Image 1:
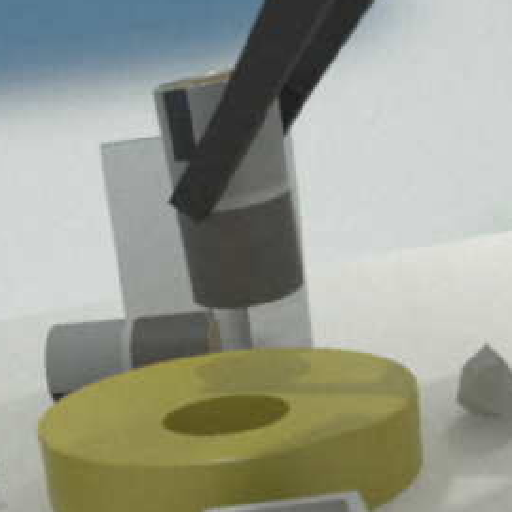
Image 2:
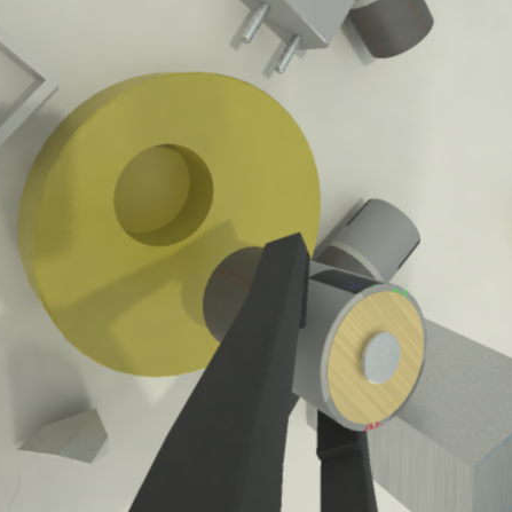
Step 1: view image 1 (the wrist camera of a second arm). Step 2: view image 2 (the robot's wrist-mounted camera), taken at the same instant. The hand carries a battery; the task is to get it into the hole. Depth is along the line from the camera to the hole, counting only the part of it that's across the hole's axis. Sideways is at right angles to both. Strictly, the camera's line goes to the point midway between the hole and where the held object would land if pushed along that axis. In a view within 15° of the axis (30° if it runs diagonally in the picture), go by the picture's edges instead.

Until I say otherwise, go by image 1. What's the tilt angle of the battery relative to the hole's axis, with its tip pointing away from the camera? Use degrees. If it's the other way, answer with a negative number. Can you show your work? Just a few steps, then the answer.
If it were straight, the battery would be seen about 80° from end-on
It's seen about 73° from end-on
Its rear end leans 80 - 73 = 7° toward the camera, so its tip points away from the camera
Final answer: 7
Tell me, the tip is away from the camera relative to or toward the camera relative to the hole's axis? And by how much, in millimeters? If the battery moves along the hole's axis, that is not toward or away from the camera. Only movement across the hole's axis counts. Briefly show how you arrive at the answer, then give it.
Image 1: tip at [248, 290], hole at [225, 414]
Image 2: tip at [249, 297], hole at [166, 195]
Let g be the gap along the axis, d the offset away from image 1's camera, and s the offset to the right in image 1
s ≈ 10.6 mm
In image 1 it looks 35.3 mm out along the axis: 0.96 g + 0.29 d - 0.01 s = 35.3
In image 2 it looks 37.7 mm out along the axis: 0.44 g + 0.87 d - 0.24 s = 37.7
Solving: g = 27.0 mm, d = 32.6 mm
Final answer: 32.6 mm away
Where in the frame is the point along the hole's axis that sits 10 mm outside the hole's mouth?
[221, 378]
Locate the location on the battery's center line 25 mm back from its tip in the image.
[234, 207]
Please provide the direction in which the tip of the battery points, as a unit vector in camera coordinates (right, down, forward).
[0.19, 0.90, 0.39]
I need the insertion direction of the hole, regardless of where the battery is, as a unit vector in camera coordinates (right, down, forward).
[0.13, 0.95, 0.27]
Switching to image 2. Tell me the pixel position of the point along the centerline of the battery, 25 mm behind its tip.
[292, 316]
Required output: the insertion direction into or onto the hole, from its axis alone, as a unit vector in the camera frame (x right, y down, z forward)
[-0.63, -0.13, 0.76]
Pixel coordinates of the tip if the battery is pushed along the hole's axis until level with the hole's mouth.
[210, 272]
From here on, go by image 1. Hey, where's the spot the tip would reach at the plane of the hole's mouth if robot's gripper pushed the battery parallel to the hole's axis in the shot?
[258, 378]
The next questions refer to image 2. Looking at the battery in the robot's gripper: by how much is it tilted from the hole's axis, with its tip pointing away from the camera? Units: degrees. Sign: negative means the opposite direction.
7
